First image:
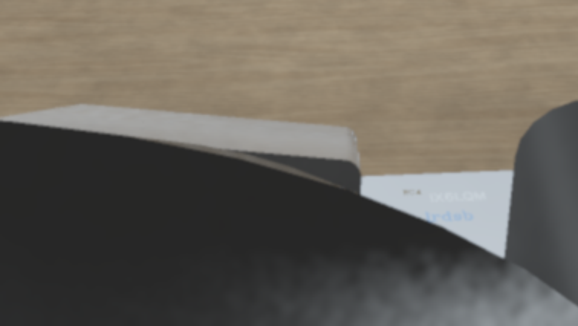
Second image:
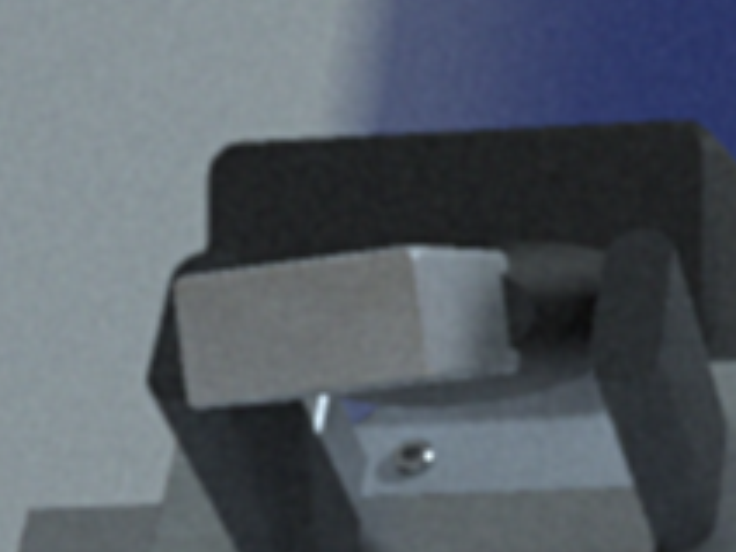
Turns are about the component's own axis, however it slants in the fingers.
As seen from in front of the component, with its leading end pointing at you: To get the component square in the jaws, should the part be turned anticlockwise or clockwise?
clockwise
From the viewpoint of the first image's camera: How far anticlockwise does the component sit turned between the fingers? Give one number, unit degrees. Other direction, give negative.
-5
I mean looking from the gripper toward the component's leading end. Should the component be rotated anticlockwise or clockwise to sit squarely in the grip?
anticlockwise
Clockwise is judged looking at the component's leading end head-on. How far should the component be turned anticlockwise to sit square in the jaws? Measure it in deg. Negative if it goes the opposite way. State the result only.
-5
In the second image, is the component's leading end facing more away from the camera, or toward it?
toward
